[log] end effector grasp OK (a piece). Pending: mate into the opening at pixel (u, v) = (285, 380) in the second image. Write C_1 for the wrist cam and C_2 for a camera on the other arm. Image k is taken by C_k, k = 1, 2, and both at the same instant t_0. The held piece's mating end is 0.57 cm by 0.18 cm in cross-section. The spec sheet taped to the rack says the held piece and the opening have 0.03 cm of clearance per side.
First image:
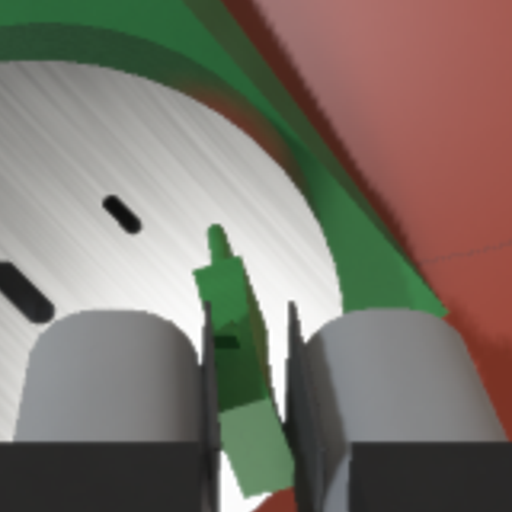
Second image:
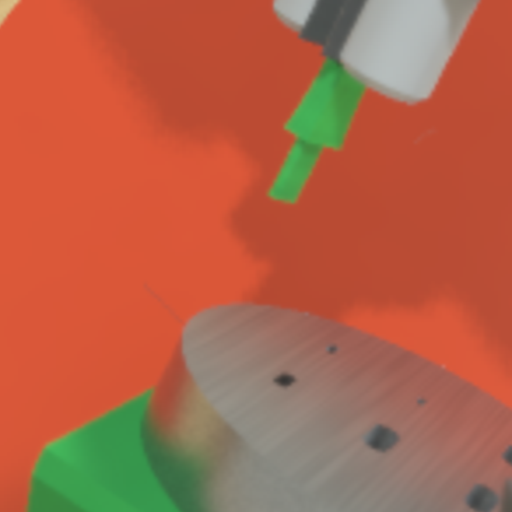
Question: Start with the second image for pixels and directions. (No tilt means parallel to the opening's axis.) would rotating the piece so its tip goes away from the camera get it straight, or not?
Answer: yes
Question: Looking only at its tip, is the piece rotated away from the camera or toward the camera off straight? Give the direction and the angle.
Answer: Toward the camera, 3°
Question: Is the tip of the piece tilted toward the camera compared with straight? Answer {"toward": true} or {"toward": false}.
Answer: {"toward": true}
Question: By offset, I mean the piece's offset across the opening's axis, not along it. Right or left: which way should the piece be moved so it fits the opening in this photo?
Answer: right
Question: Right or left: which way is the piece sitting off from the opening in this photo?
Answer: left
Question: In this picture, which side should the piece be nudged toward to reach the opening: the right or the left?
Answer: It should be nudged toward the right.
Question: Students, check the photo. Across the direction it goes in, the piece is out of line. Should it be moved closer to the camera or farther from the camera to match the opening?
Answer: Closer
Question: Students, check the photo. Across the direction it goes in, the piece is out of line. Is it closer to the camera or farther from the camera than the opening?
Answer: Farther
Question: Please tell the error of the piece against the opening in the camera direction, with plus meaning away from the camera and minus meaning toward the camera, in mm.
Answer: +4 mm
